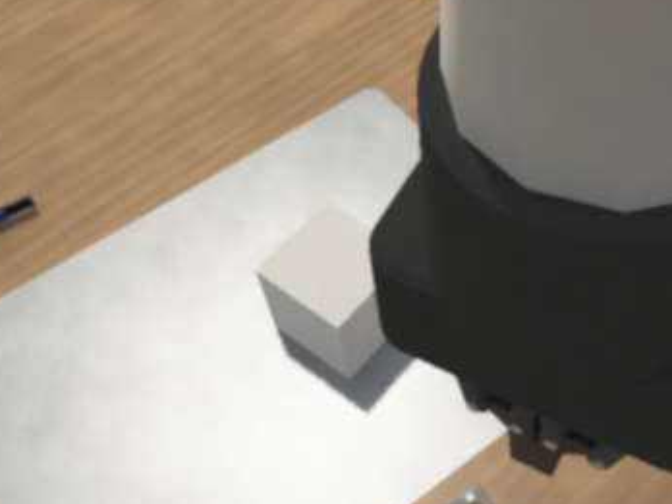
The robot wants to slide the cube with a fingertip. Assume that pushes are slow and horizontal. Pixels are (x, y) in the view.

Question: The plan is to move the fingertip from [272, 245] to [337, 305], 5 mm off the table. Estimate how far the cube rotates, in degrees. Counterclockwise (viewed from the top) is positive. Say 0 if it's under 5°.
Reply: 0
